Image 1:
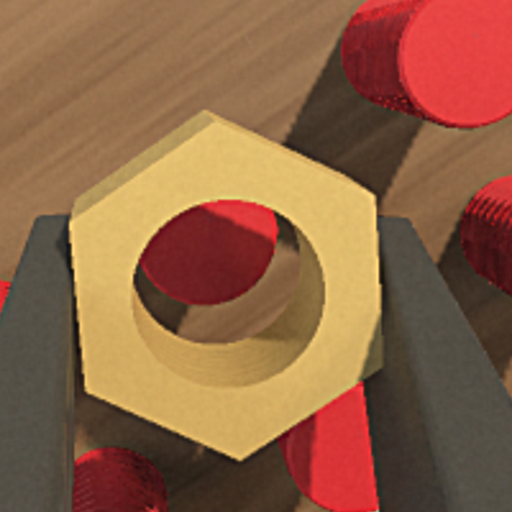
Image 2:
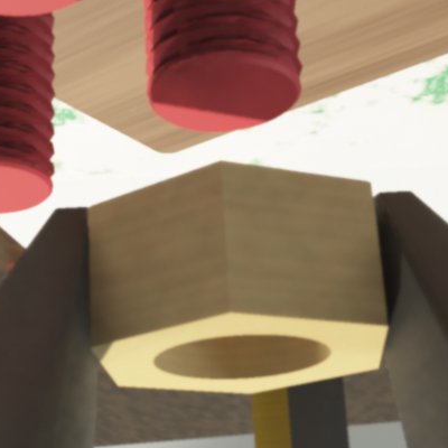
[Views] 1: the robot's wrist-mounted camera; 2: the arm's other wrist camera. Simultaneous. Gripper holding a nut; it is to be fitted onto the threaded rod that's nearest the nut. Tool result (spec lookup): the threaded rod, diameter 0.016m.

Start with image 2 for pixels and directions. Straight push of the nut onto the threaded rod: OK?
Yes. It's lined up and straight, so guide it straight on.

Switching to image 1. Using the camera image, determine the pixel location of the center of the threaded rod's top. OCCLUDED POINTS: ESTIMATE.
x=205, y=237

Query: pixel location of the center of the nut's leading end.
x=215, y=262

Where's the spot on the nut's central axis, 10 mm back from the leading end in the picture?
x=224, y=285

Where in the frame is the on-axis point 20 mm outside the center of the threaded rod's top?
x=221, y=278

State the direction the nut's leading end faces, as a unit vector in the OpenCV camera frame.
[0.00, -0.18, 0.98]

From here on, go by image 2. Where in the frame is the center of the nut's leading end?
x=232, y=221

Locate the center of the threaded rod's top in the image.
x=225, y=99

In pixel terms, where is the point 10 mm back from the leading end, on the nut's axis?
x=239, y=321

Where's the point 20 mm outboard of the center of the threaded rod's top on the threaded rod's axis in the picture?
x=236, y=288

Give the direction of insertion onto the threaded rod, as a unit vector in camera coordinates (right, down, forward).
[-0.03, -0.94, 0.33]

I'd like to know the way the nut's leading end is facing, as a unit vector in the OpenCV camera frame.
[-0.03, -0.94, 0.33]

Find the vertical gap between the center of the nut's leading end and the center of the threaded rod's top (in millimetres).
13

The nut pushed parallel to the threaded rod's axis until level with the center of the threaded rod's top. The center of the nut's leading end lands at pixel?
x=225, y=100

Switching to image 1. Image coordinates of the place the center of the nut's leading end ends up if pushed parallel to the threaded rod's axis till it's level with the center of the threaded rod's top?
x=205, y=237
